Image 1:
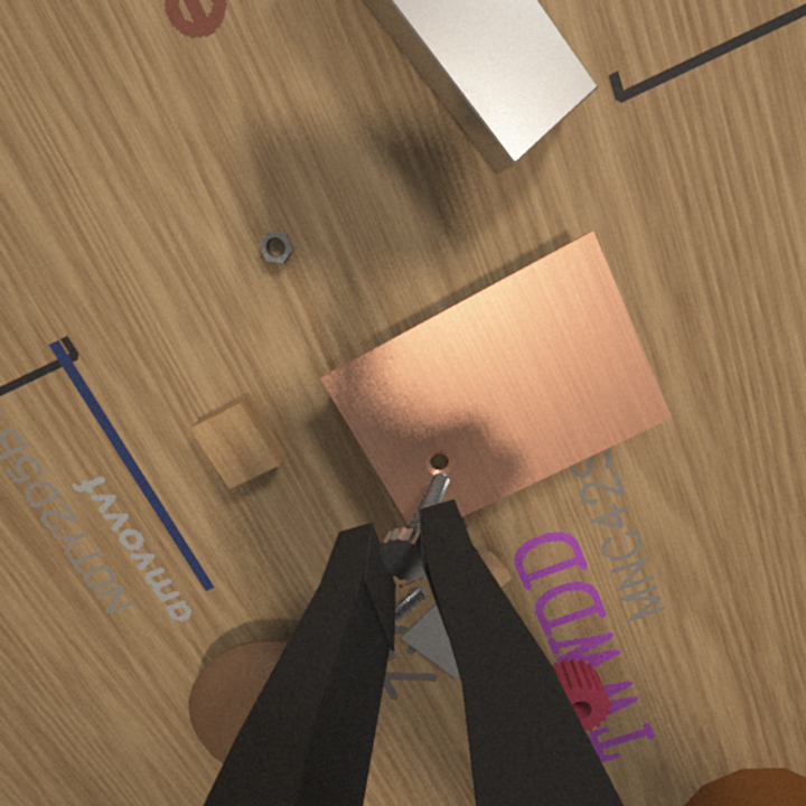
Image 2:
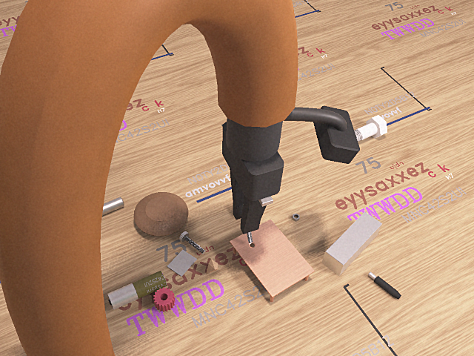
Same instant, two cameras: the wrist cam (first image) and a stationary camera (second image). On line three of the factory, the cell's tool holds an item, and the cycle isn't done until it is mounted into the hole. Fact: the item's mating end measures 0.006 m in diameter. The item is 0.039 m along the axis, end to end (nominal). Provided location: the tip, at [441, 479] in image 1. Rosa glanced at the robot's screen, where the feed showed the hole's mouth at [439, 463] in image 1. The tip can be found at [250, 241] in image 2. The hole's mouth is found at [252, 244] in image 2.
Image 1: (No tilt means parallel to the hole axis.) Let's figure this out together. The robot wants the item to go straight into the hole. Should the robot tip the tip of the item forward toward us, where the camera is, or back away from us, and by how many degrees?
Back away from us, 7 degrees.
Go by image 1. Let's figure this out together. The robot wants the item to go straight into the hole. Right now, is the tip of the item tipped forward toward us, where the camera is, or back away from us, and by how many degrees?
Forward toward us, 7 degrees.
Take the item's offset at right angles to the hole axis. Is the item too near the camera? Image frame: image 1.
No
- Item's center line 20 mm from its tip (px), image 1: [424, 516]
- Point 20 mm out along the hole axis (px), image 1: [443, 489]
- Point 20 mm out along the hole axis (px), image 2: [253, 236]
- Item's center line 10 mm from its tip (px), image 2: [249, 235]
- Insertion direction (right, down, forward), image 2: [-0.04, 0.64, 0.77]
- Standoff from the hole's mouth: 7.6 mm
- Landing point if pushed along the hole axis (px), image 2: [250, 245]
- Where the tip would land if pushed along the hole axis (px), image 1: [440, 470]
